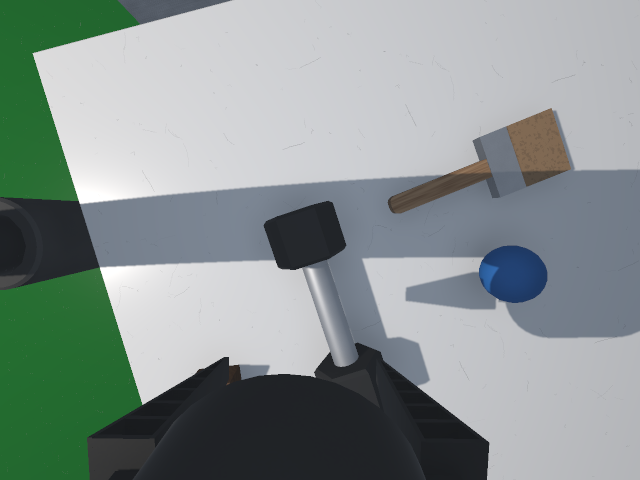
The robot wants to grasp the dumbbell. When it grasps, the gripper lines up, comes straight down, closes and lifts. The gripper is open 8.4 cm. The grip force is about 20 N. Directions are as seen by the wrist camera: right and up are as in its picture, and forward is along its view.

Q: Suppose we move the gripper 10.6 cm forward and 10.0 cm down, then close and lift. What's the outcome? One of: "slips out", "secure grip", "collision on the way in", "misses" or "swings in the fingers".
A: misses

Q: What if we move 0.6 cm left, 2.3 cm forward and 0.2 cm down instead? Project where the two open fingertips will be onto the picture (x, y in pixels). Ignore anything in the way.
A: (230, 355) and (359, 356)

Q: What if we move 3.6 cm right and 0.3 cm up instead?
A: (291, 362) and (438, 363)

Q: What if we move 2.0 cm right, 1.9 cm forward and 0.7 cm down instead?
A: (269, 365) and (401, 367)

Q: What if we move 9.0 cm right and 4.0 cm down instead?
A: (386, 438) and (533, 440)

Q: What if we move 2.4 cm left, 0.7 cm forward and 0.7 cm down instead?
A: (192, 373) and (333, 375)

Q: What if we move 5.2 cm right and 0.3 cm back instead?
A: (320, 370) and (471, 371)

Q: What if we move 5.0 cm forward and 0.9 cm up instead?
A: (249, 325) and (363, 326)

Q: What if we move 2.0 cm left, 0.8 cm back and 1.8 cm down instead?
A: (187, 407) and (341, 408)
